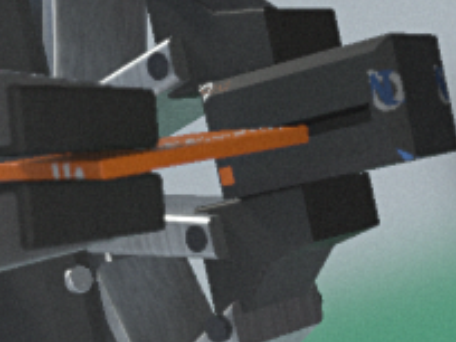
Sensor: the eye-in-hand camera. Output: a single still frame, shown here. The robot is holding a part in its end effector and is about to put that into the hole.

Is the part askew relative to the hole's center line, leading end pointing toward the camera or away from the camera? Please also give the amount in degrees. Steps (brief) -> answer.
If it were straight, the part would be seen about 37° from end-on
It's seen about 50° from end-on
Its tail end leans 50 - 37 = 13° away from the camera, so its leading end points toward the camera
Final answer: toward, 13°
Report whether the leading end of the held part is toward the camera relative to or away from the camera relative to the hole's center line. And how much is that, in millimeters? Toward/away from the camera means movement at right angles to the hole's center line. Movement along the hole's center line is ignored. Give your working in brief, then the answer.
Leading end at [250, 136], hole at [300, 129]
Gap along the axis ≈ 7.6 mm
Pushed straight in, it lands at [281, 133]
Its miss has a component of 18.8 px away from the camera
Scale that way ≈ 5.65 px/mm
Offset = 18.8 / 5.65 = 3.3 mm
Final answer: away, 3.3 mm
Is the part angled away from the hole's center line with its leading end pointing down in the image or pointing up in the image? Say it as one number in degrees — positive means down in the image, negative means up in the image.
-3
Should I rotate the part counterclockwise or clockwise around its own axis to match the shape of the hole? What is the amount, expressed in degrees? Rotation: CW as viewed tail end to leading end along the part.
counterclockwise, 8°
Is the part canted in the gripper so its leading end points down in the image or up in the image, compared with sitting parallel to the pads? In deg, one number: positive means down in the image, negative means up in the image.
-5
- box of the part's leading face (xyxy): [197, 126, 309, 146]
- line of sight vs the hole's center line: 34°
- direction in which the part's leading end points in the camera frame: [0.63, -0.20, 0.75]
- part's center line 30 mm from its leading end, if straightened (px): [95, 152]
